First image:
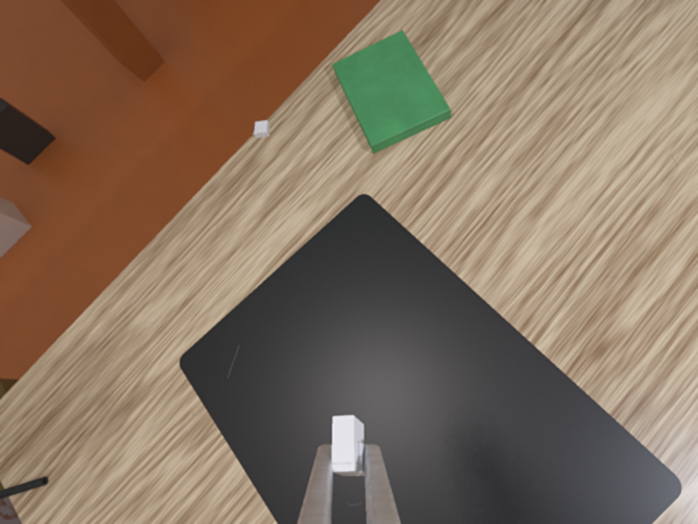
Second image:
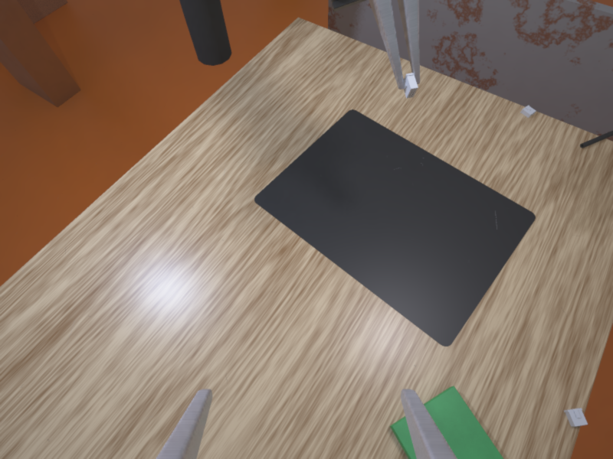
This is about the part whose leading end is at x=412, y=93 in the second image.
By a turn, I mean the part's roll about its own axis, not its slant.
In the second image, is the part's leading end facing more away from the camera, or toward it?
toward

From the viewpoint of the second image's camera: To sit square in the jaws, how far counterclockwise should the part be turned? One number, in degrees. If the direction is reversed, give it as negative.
14
